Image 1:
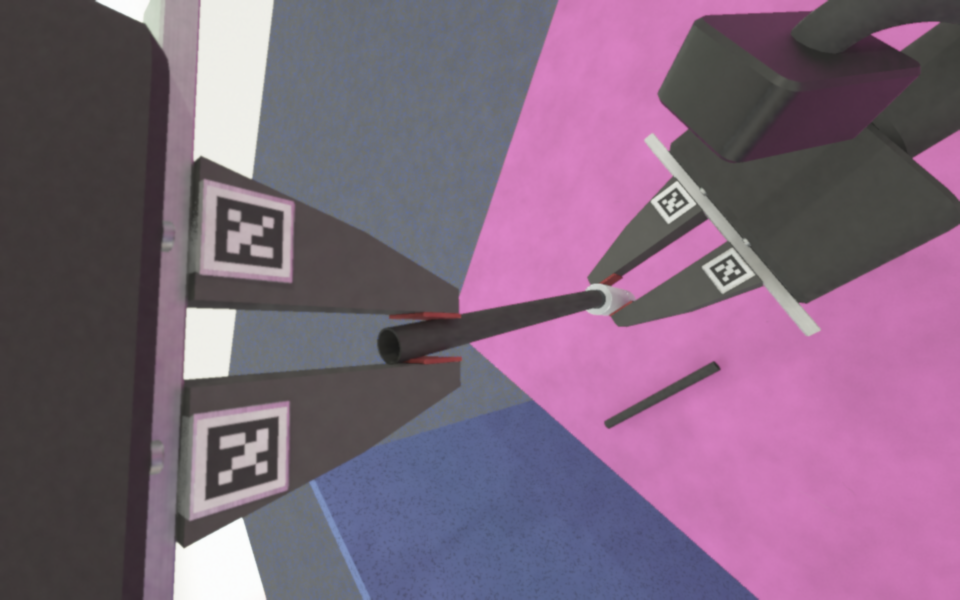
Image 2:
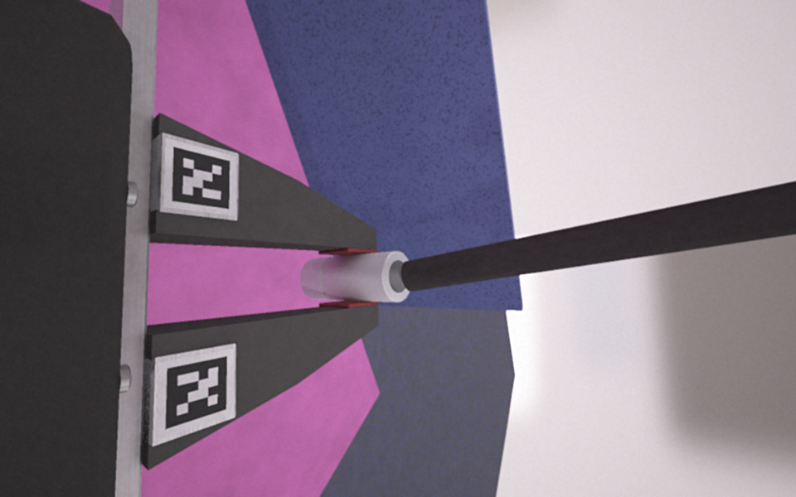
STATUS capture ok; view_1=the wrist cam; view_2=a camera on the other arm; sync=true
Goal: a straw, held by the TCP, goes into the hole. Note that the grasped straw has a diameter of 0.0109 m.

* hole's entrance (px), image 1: (596, 299)
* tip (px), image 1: (593, 298)
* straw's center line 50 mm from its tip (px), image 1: (551, 308)
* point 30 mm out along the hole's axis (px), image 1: (573, 295)
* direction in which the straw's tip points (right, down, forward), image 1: [0.62, -0.09, 0.78]
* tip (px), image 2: (409, 276)
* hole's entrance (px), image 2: (398, 276)
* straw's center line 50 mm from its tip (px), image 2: (566, 248)
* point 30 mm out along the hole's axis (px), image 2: (478, 274)
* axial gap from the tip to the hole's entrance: 4.6 mm
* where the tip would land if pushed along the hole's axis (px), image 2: (398, 276)
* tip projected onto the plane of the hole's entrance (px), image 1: (596, 299)

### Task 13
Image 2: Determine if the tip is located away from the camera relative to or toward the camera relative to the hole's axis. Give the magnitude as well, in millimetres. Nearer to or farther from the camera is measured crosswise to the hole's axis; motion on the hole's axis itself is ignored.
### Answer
0.0 mm

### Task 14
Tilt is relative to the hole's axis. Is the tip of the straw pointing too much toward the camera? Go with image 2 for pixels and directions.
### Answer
Yes

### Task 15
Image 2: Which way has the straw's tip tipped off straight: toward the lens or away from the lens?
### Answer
Toward the lens, by 5°.

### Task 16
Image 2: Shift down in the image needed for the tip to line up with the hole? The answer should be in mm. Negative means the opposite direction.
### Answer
0.0

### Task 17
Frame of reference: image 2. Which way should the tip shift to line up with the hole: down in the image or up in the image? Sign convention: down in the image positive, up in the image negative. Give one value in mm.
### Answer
0.0

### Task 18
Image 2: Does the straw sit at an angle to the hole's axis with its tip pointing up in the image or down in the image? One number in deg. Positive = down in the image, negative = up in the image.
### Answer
7

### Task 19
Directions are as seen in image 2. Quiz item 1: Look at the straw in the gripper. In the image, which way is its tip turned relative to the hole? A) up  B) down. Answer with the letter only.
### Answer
B

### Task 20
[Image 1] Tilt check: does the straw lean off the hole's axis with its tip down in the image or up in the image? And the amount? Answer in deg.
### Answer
up, 9°

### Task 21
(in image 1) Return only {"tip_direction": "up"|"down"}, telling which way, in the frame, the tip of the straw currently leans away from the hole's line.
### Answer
{"tip_direction": "up"}
